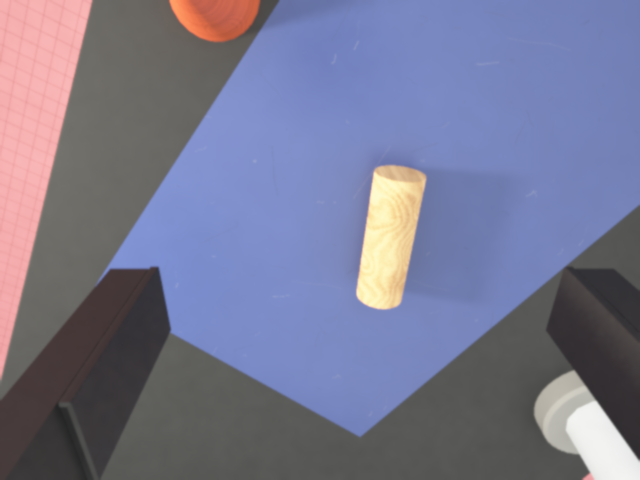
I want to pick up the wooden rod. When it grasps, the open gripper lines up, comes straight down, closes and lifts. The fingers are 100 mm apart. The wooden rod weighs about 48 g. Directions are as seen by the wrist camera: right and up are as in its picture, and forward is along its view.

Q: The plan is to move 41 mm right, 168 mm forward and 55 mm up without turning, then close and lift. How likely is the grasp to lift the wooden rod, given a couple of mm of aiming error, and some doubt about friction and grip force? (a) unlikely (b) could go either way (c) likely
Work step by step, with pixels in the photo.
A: Open fingertips: [322, 177] and [478, 177]
Their height above the table: 17 mm
Way in: clear.
The fingers overlap it by 16 mm from their tips.
Width at the pads: 33 mm
Once gripped, the pads press on it about 5° from head-on.
Weight: about 48 g
Center of mass: [388, 238], 43 mm horizontally from the middle of where it's gripped
The pads can hold that.
Answer: c
